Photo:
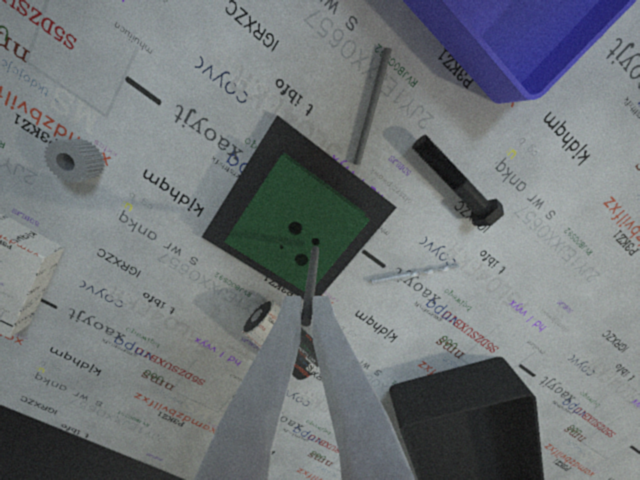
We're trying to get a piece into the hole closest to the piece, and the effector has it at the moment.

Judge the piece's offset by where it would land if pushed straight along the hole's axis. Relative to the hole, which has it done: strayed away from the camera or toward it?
away
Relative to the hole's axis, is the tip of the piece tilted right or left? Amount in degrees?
Right, 4°
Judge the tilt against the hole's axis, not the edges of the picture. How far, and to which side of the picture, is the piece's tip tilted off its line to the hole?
4° to the right
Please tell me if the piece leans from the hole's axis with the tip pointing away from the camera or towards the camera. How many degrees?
Towards, 5°
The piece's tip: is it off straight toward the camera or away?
Toward, by 5°.
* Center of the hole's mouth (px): (315, 242)
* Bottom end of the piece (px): (315, 249)
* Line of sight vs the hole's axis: 22°
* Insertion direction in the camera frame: [-0.01, -0.38, 0.93]
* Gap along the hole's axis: 6.2 mm
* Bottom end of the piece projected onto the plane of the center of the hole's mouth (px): (315, 245)
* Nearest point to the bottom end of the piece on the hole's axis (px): (315, 245)
